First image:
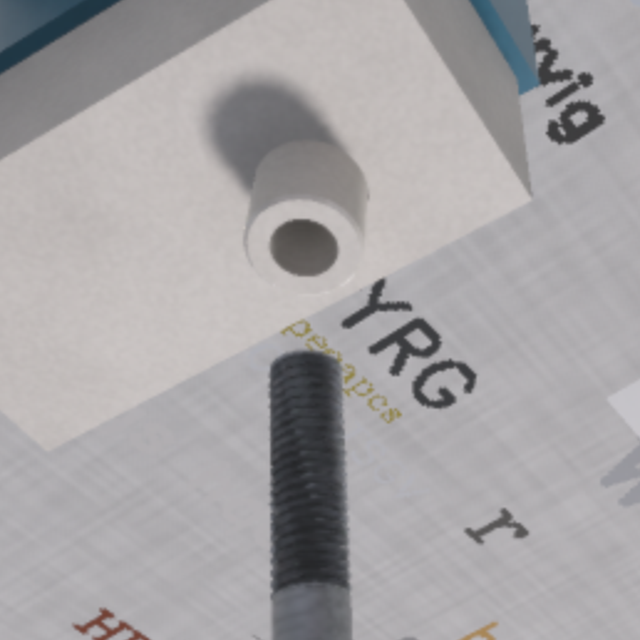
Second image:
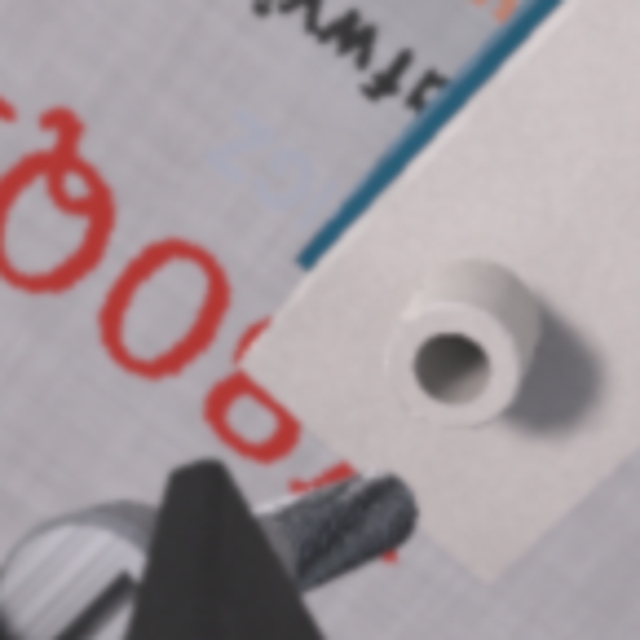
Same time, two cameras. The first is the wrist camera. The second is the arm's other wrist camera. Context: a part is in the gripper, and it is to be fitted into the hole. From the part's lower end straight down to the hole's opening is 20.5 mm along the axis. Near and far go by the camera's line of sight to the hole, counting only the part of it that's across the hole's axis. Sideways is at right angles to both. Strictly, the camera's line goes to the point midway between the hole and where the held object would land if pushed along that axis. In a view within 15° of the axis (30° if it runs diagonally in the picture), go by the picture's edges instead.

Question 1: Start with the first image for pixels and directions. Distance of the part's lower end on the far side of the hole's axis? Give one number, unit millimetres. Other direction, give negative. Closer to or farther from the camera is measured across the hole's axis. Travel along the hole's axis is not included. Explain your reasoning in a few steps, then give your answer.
The first image: leading end at (305, 367), hole at (304, 248)
The second image: leading end at (380, 511), hole at (452, 368)
Let g be the gap along the axis, d the offset away from the first image's camera, and s the offset to the right in the first image
s ≈ 1.3 mm
In the first image it looks 9.5 mm out along the axis: 0.54 g + 0.84 d - 0.01 s = 9.5
In the second image it looks 11.1 mm out along the axis: 0.44 g - 0.76 d + 0.47 s = 11.1
Solving: g = 20.6 mm, d = -1.9 mm
Final answer: -1.9
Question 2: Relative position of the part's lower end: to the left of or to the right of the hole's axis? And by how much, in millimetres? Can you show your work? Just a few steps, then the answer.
Leading end at (305, 367), hole at (304, 248)
Gap along the axis ≈ 20.5 mm
Pushed straight in, it lands at (320, 233)
Its miss has a component of 14.3 px right
Scale that way ≈ 10.92 px/mm
Offset = 14.3 / 10.92 = 1.3 mm
Final answer: right, 1.3 mm
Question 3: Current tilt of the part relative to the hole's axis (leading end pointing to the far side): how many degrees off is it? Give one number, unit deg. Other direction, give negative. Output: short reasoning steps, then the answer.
If it were straight, the part would be seen about 38° from end-on
It's seen about 57° from end-on
Its tail end leans 57 - 38 = 19° to the far side, so its leading end points to the near side
Final answer: -19
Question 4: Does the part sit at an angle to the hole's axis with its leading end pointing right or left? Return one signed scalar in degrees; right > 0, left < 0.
-6
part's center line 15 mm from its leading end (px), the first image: (309, 534)
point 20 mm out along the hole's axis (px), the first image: (288, 379)
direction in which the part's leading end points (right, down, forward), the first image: [-0.12, -0.87, 0.47]
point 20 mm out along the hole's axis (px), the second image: (396, 482)
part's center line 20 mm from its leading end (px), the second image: (253, 562)
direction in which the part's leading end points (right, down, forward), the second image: [0.31, 0.03, 0.95]
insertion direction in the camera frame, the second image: [0.17, -0.29, 0.94]
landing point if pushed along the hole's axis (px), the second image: (439, 391)
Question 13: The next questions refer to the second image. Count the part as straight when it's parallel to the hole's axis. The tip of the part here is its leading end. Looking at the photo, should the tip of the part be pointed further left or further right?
It should be pointed further left.
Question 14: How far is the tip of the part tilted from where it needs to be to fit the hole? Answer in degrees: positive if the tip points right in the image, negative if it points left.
+15°
